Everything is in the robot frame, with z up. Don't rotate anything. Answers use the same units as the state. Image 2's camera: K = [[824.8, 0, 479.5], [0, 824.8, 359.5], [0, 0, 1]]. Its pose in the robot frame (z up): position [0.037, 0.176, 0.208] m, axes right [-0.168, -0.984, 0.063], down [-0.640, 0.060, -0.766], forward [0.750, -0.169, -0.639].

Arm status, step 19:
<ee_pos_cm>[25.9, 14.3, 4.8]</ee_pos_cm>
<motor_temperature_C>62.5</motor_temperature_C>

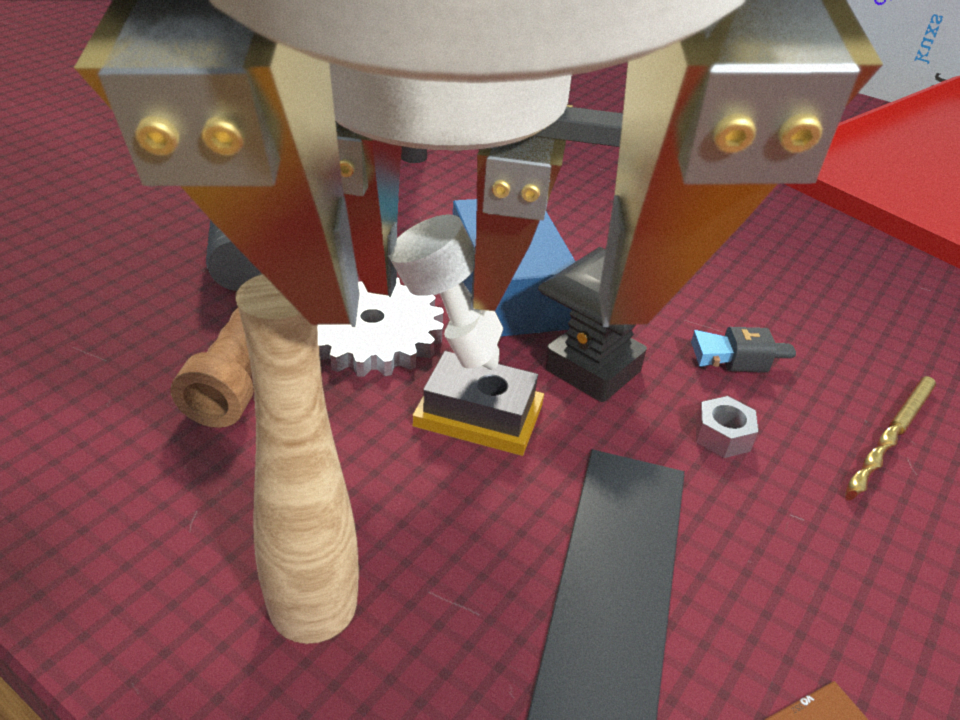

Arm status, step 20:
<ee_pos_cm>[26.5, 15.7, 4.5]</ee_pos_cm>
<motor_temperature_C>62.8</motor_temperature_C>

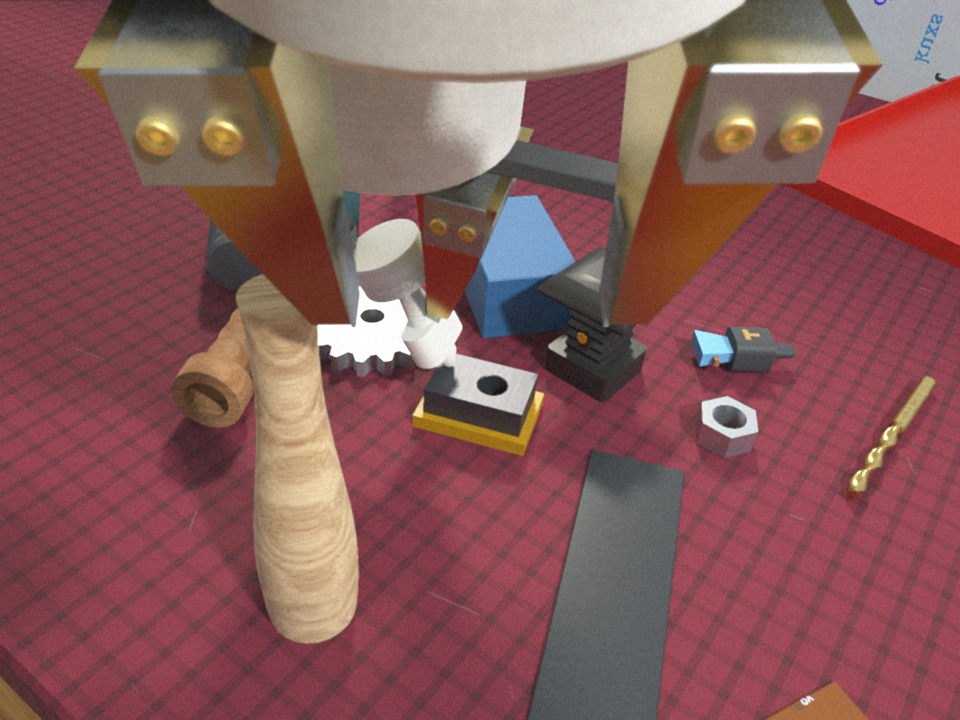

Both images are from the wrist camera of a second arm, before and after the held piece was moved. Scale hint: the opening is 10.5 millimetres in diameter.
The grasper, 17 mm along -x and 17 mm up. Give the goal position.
[24.8, 15.7, 6.2]
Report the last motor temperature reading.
62.8 C
